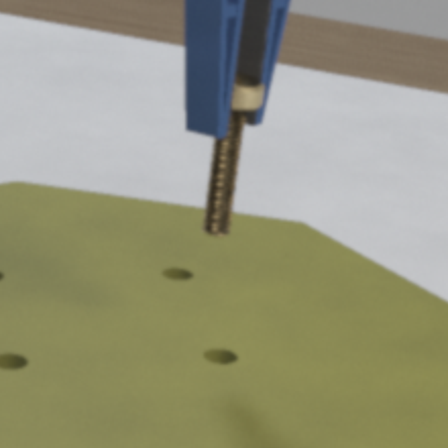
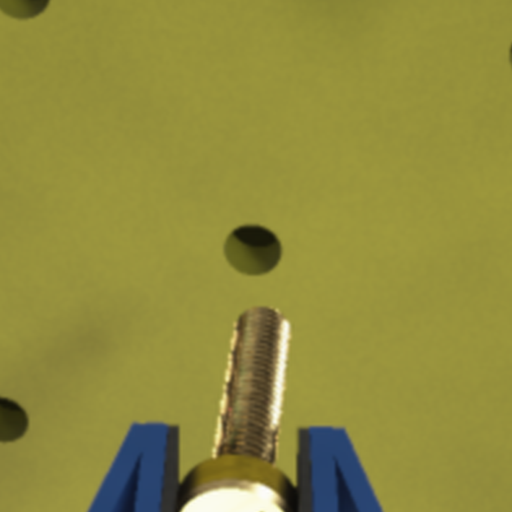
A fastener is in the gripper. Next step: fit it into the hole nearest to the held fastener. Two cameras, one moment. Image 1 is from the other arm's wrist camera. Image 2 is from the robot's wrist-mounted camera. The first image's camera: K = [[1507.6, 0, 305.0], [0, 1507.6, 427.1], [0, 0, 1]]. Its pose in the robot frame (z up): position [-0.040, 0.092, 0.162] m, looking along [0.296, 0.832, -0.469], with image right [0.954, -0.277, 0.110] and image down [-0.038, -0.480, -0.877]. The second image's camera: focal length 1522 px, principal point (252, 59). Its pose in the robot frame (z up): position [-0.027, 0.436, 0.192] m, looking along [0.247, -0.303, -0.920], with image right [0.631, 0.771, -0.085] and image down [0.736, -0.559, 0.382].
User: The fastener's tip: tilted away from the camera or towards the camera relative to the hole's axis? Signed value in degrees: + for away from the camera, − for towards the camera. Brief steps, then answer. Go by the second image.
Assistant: Tip at (262, 327)
20 mm back along its center line: (246, 448)
If it were straight, that would be at (246, 441)
The difference has a component of 7.6 px away from the camera
At about 8.6 px/mm, that's 7.6 / 8.6 = 0.9 mm
Its tail end leans asin(0.9 / 20) = 3° that way, so its tip points towards the camera
=> -3
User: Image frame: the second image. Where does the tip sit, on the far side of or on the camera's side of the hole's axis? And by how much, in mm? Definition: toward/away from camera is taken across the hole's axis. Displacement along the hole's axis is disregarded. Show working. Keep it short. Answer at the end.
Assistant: The second image: tip at (262, 327), hole at (252, 250)
The first image: tip at (215, 231), hole at (220, 356)
Let g be the gap along the axis, d the offset away from the second image's camera, and s the offset to the right in the second image
s ≈ 2.5 mm
In the second image it looks 8.0 mm out along the axis: 0.5 g + 0.87 d - 0.01 s = 8.0
In the first image it looks 25.1 mm out along the axis: 0.9 g - 0.22 d + 0.37 s = 25.1
Solving: g = 25.5 mm, d = -5.4 mm
=> Camera's side, 5.4 mm
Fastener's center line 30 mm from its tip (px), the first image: (234, 88)
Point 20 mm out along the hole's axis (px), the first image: (228, 267)
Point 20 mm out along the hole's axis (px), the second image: (237, 338)
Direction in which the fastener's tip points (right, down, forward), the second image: [0.09, -0.42, 0.90]
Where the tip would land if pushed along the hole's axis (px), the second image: (279, 215)
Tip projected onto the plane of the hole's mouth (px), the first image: (205, 344)
